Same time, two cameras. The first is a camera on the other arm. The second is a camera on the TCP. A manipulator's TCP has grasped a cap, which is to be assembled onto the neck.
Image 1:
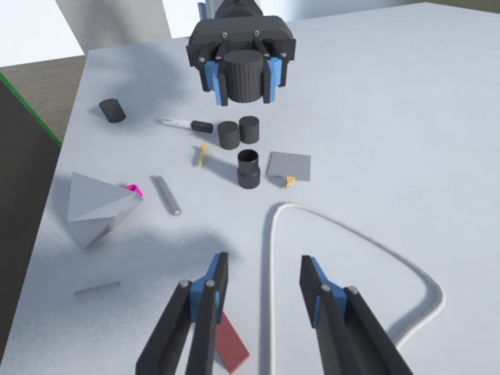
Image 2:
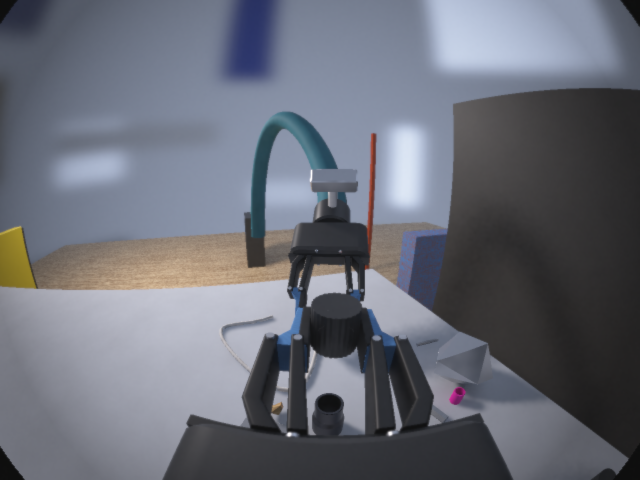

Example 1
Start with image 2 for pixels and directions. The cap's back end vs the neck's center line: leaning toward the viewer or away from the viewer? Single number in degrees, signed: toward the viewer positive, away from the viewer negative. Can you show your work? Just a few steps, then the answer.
If it were straight, the cap would be seen about 50° from end-on
It's seen about 50° from end-on
Its back end leans 50 - 50 = 0°
=> 0
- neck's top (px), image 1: (247, 155)
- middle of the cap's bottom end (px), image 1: (245, 94)
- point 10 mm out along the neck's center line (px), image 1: (247, 148)
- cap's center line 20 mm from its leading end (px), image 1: (243, 70)
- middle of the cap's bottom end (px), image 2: (333, 342)
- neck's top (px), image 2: (329, 403)
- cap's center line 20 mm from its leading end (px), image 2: (335, 318)
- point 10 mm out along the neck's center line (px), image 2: (329, 396)
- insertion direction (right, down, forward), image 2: [-0.02, 0.97, 0.25]
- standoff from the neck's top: 70.6 mm
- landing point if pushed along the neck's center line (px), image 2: (329, 402)
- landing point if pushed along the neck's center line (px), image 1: (248, 155)
